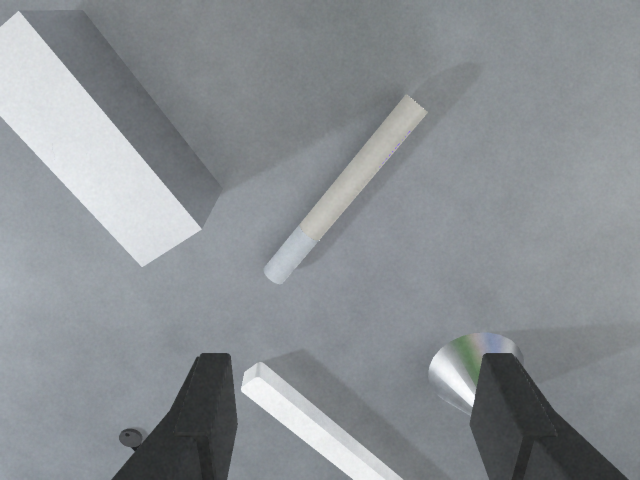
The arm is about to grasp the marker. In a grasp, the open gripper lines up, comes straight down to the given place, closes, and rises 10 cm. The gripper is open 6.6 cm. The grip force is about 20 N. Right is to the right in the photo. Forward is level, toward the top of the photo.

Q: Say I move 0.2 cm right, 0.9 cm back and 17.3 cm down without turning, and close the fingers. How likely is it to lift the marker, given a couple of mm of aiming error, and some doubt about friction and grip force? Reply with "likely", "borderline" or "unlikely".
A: borderline
